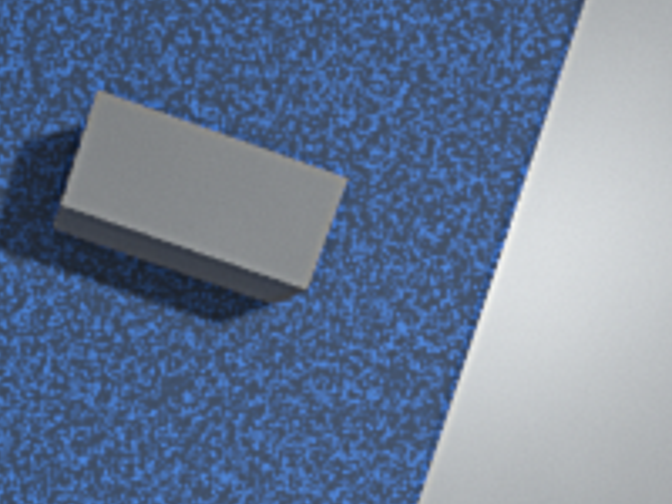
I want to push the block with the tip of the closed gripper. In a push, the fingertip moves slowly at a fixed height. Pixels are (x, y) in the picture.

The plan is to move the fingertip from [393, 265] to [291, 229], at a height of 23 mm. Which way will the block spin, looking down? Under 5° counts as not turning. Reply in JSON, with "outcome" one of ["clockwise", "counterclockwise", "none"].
{"outcome": "none"}
